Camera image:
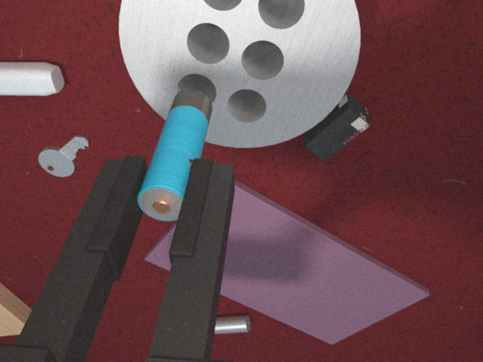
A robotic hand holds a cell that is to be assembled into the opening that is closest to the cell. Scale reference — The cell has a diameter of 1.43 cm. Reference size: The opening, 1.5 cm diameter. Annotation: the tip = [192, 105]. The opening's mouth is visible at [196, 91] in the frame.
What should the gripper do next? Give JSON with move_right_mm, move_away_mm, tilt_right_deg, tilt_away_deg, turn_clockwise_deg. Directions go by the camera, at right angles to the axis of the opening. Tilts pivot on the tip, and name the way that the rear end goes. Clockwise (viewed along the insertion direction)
{"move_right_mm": -0.2, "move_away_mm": 0.2, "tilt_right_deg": 0, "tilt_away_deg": -1, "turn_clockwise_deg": 0}
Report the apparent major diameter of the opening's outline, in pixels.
40 px
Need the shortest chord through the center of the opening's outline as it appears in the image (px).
34 px
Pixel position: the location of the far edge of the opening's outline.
[191, 107]
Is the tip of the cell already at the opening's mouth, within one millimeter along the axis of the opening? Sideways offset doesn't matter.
no
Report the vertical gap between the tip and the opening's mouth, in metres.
0.0099 m
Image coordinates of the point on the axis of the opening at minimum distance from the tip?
[192, 105]
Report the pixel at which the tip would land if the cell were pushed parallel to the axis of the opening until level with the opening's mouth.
[197, 91]
